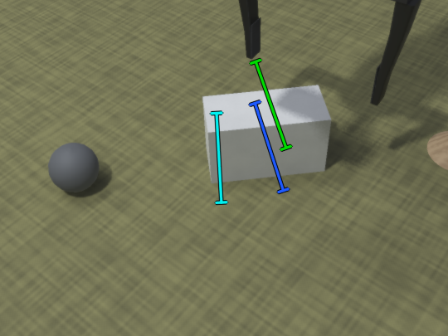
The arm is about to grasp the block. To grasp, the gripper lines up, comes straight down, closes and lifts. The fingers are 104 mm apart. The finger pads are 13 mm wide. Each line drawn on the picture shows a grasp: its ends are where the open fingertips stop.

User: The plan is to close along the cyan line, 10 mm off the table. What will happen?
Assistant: It's held firmly, and lifts cleanly.
